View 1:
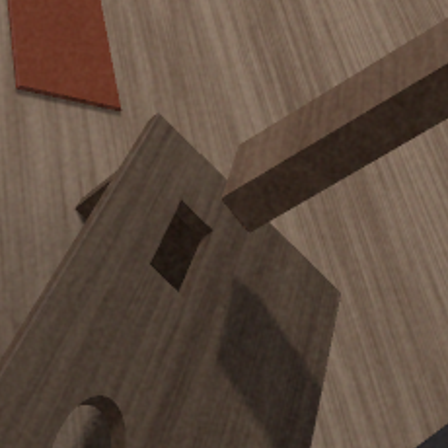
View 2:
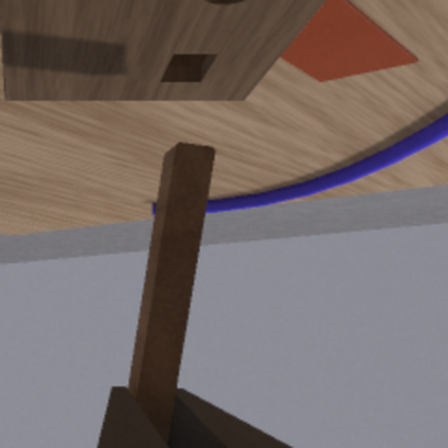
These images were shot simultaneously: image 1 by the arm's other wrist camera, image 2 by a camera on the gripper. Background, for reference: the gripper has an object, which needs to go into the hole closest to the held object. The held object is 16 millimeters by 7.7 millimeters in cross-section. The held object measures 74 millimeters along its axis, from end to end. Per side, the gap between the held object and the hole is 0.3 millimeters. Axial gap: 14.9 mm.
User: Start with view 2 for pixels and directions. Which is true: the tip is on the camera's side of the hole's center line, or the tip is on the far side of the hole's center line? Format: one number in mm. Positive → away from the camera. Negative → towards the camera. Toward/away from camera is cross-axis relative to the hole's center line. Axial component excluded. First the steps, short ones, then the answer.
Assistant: View 2: tip at x=189, y=149, hole at x=187, y=68
View 1: tip at x=241, y=188, hole at x=183, y=246
Let g be the gap along the axis, d the offset away from view 2's camera, and s the offset to the right in view 2
s ≈ 0.5 mm
In view 2 it looks 15.2 mm out along the axis: 0.95 g + 0.31 d = 15.2
In view 1 it looks -2.2 mm across the axis (down is positive): -0.53 d - 0.85 s = -2.2
Solving: g = 14.9 mm, d = 3.3 mm
Answer: 3.3
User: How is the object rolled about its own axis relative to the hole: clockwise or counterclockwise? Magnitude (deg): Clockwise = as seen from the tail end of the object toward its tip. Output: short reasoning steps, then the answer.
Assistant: Across its tip, its midline runs from x=173, y=146 to x=205, y=151
Matched to the hole, that would run from x=173, y=146 to x=205, y=151
So it's rolled about 0°
Answer: 0 deg
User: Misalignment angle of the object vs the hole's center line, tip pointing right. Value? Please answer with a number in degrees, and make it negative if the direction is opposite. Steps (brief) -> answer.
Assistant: Tip at x=189, y=149
50 mm back along its center line: x=150, y=393
If it were straight, that would be at x=186, y=397
The difference has a component of 36.5 px left
At about 4.91 px/mm, that's 36.5 / 4.91 = 7.4 mm
Its tail end leans asin(7.4 / 50) = 9° that way, so its tip points right
Answer: 9
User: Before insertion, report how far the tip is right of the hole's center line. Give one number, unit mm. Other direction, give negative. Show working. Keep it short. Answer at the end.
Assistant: Tip at x=189, y=149, hole at x=187, y=68
Gap along the axis ≈ 14.9 mm
Pushed straight in, it lands at x=190, y=73
Its miss has a component of 2.6 px right
Scale that way ≈ 5.13 px/mm
Offset = 2.6 / 5.13 = 0.5 mm
Answer: 0.5
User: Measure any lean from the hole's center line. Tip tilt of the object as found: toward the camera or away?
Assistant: As found, the tip is tilted 5° toward the camera.
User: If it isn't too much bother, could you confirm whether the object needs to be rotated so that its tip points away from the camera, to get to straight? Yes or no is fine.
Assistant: Yes
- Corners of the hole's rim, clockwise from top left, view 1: x=181, y=199, x=213, y=230, x=184, y=298, x=149, y=264
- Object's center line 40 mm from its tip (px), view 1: x=435, y=72
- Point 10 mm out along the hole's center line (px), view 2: x=187, y=120
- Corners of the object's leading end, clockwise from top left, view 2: x=167, y=151, x=179, y=142, x=212, y=146, x=198, y=155
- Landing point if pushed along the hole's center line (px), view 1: x=184, y=229
